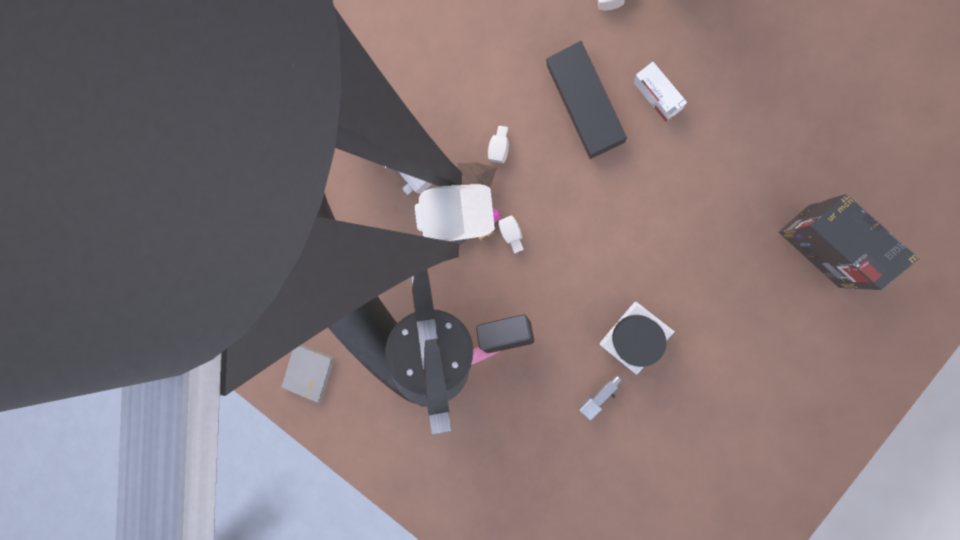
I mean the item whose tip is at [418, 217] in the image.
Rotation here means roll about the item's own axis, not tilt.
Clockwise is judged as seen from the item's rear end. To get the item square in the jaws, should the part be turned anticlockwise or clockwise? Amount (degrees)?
clockwise, 11 degrees
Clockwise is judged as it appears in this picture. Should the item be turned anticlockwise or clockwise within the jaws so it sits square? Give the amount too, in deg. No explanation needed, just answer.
clockwise, 11 degrees
